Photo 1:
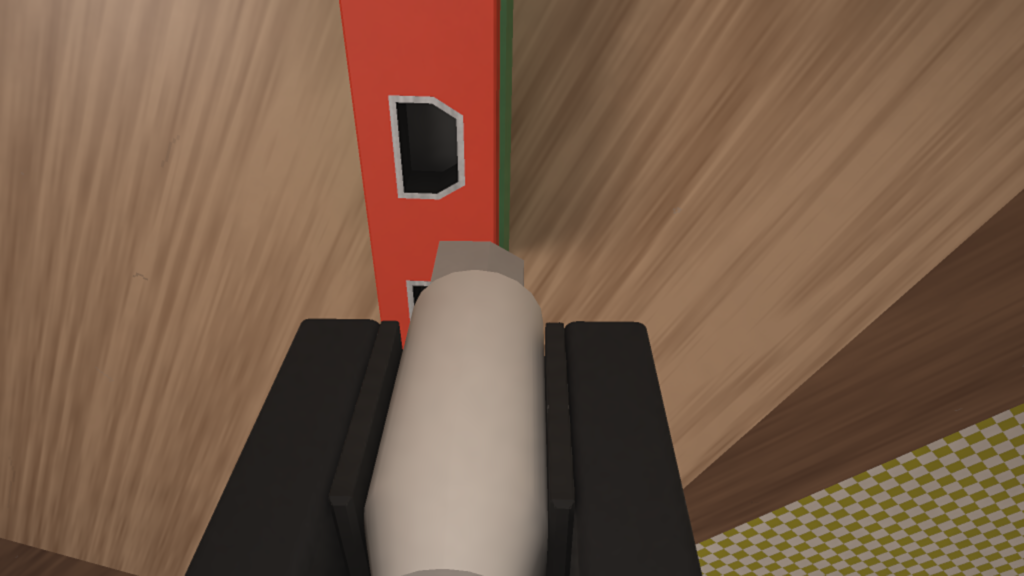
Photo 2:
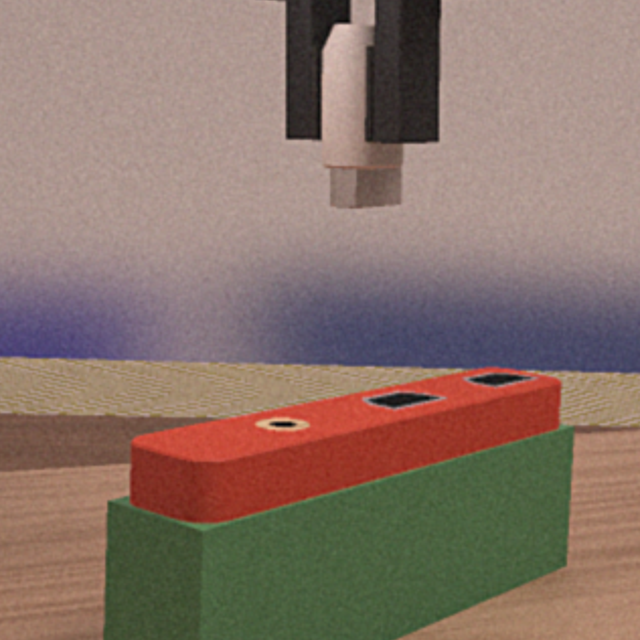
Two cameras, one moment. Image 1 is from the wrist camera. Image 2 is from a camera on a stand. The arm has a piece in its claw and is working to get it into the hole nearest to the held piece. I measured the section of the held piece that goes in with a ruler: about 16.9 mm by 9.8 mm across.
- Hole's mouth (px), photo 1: (428, 150)
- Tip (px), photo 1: (484, 299)
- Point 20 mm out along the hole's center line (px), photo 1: (410, 207)
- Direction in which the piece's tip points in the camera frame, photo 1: [0.02, -0.57, 0.82]
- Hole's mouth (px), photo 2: (400, 399)
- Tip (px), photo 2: (362, 205)
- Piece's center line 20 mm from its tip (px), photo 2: (363, 118)
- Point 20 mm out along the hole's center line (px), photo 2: (404, 312)
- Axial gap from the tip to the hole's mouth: 43.6 mm
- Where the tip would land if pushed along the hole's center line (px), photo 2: (354, 391)
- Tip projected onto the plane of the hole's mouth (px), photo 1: (501, 146)
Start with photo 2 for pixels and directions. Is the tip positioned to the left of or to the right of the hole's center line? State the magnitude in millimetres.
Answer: Left, 10.8 mm
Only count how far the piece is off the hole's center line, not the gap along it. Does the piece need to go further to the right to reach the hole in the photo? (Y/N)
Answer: Y
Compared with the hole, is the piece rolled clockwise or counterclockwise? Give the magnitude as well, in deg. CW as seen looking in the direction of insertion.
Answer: Counterclockwise, 1°
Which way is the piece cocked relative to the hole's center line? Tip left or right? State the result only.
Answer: Right
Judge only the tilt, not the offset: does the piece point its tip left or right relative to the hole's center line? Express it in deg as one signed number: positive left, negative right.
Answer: -2
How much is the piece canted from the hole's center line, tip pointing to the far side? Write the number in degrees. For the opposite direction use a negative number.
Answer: 1
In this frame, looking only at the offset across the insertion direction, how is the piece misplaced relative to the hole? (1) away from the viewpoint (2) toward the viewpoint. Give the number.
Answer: 1
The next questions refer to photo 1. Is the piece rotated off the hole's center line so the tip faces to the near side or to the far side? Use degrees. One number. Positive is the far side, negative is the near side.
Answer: 2
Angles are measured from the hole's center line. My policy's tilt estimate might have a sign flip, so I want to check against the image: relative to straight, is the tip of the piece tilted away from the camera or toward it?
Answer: The tip is tilted away from the camera.
